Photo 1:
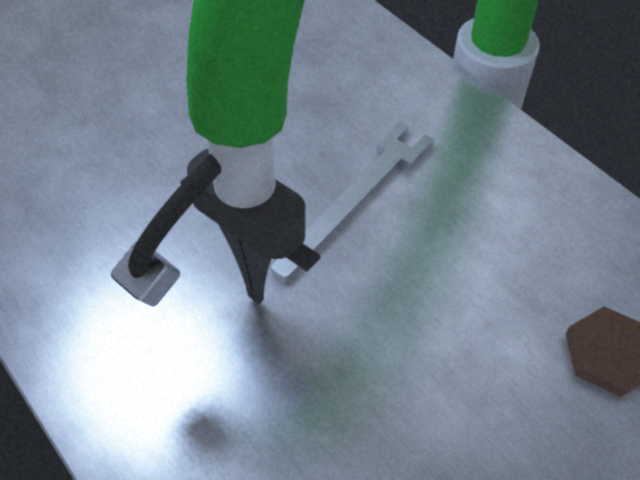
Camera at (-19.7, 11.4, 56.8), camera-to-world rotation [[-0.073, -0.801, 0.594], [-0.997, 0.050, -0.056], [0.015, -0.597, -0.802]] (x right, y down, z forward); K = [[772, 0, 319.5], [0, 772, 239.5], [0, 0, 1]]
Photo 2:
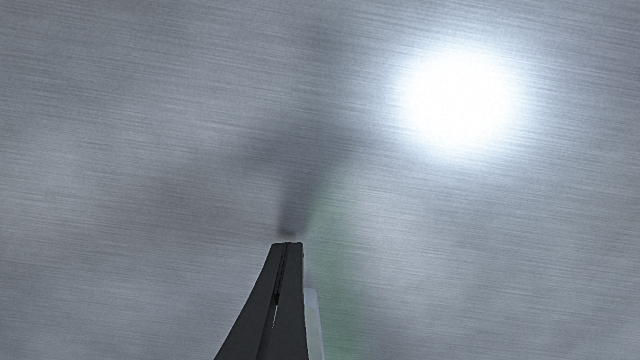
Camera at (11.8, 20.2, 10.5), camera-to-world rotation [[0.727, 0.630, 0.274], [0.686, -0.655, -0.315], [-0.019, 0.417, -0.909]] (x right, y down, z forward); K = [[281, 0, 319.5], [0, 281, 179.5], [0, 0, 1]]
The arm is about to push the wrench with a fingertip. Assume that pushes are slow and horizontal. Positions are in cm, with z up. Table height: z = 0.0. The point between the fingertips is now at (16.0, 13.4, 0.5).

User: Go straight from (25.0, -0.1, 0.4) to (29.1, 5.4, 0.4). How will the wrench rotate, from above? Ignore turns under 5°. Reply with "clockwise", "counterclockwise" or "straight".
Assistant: counterclockwise
